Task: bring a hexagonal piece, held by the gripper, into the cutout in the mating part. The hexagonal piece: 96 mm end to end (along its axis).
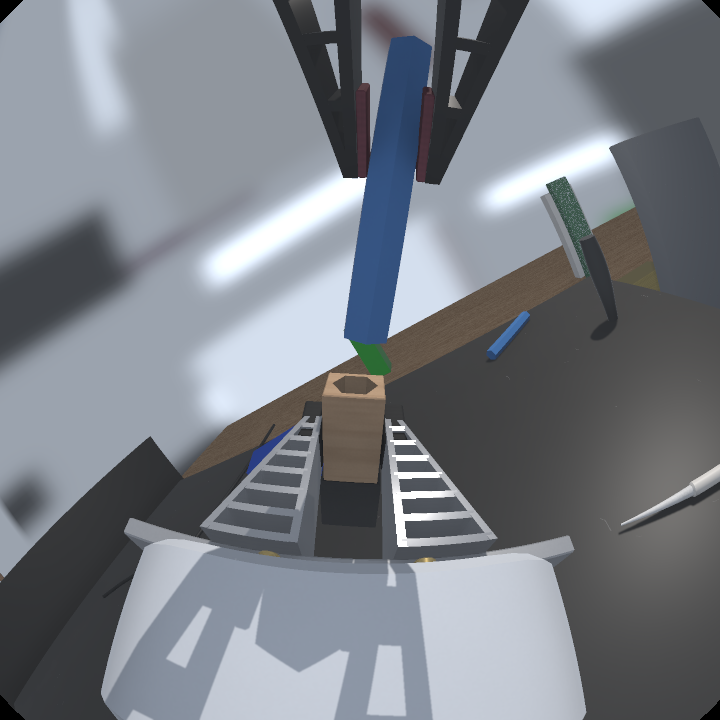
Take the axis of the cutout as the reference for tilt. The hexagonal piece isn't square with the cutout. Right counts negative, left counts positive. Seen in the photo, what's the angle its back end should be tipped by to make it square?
6°
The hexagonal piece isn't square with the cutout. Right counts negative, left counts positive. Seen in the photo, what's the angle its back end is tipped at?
-6°
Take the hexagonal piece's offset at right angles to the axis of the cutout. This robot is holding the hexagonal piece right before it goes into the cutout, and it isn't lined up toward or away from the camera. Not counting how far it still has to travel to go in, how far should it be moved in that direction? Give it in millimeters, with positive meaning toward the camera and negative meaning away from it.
-13 mm
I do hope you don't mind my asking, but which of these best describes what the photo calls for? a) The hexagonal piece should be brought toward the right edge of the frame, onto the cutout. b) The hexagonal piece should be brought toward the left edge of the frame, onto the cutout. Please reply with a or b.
b
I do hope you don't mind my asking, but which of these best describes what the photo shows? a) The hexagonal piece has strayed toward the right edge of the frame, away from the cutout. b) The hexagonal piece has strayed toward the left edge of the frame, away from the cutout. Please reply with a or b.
a
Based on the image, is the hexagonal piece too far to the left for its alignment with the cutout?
No
